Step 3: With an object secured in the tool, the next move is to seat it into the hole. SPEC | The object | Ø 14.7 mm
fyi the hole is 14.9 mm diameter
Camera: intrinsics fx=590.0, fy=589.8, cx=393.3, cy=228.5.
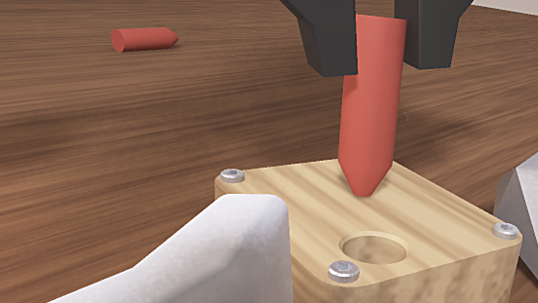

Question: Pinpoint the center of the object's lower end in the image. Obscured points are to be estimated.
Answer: [362, 193]
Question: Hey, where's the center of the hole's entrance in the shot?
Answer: [374, 246]
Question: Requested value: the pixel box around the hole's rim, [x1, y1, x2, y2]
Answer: [342, 232, 407, 262]
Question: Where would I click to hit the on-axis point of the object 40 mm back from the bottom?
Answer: [376, 41]
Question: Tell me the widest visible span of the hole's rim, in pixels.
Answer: 65 px
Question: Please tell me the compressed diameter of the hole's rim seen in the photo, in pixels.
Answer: 29 px
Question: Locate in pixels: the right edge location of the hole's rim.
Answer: [407, 250]
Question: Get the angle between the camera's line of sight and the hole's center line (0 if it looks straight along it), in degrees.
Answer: 63°
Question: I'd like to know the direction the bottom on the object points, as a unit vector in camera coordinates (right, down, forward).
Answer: [-0.10, 0.94, 0.33]
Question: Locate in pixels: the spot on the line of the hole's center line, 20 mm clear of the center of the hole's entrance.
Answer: [384, 164]
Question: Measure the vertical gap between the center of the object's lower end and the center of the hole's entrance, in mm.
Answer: 1 mm
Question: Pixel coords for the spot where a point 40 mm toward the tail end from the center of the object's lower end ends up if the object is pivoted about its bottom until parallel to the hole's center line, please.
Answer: [376, 42]
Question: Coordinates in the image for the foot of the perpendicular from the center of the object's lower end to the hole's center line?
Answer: [375, 243]
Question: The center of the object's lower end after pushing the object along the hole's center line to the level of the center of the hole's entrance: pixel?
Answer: [361, 196]
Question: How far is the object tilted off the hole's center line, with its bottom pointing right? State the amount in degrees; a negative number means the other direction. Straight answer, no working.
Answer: 0
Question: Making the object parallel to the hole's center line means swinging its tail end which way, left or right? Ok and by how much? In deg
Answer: 0°
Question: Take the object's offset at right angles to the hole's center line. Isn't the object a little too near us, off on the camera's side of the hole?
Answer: No
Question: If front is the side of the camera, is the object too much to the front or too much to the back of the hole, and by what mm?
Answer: Too much to the back, 29 mm.
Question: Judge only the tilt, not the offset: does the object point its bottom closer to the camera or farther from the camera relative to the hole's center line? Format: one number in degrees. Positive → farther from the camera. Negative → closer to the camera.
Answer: -6
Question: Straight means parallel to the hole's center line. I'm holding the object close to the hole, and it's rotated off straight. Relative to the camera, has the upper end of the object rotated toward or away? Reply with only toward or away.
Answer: away
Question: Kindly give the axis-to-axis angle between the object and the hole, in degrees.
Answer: 6°
